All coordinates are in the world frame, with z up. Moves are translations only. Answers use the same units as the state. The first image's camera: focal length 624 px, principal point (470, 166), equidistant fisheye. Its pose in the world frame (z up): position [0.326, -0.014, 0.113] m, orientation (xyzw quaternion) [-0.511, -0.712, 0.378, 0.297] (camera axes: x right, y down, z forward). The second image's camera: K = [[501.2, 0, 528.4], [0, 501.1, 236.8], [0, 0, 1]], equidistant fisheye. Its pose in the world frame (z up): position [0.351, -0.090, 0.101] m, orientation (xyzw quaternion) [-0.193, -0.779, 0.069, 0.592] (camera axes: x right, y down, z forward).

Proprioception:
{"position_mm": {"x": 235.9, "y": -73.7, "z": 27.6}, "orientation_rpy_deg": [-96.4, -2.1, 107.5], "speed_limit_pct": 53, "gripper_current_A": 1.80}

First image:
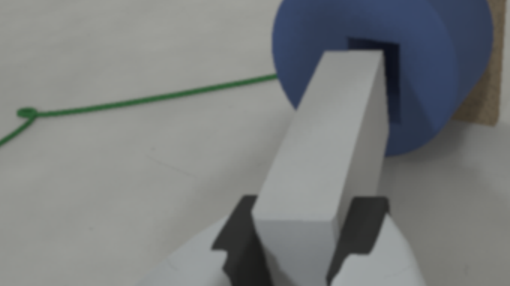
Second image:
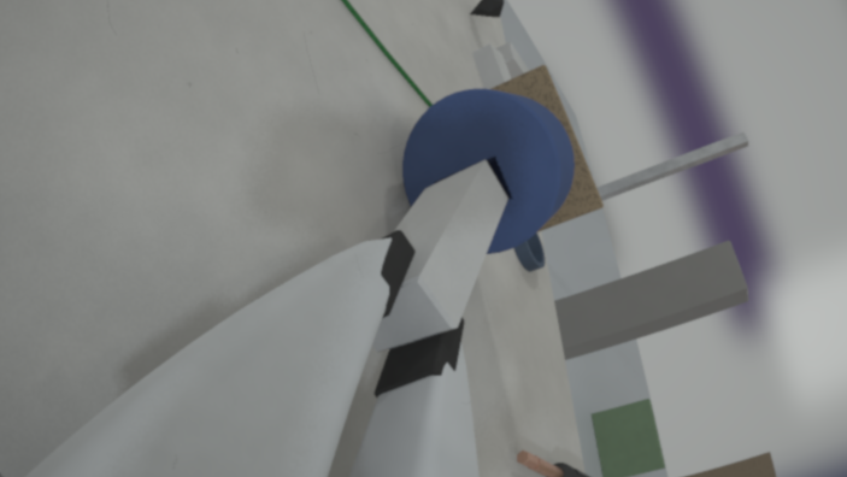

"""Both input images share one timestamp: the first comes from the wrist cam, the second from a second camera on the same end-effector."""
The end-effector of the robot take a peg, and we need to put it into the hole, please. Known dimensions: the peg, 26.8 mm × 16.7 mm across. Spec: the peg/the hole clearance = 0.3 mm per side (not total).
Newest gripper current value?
1.80 A
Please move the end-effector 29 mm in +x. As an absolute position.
{"x": 264.9, "y": -73.7, "z": 27.6}
